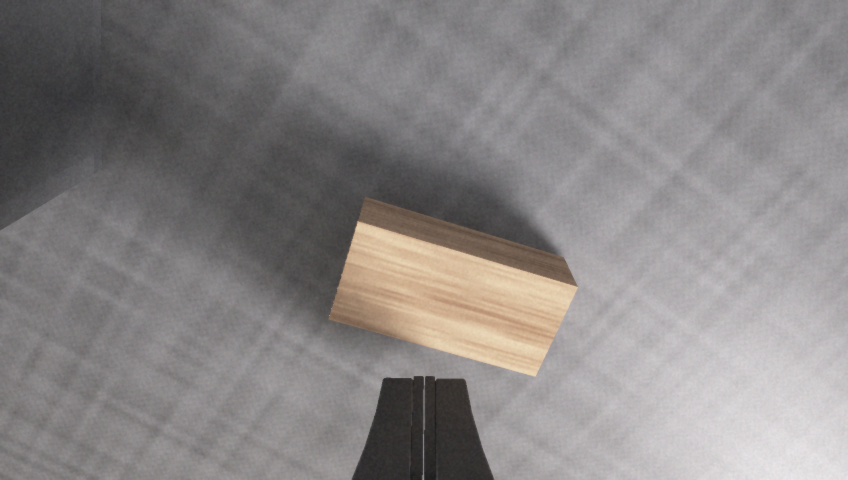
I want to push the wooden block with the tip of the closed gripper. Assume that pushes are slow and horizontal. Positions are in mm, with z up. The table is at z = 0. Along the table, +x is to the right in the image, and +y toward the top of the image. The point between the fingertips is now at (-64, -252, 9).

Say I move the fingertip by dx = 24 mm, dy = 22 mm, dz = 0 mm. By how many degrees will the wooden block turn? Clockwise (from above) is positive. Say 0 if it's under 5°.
-41
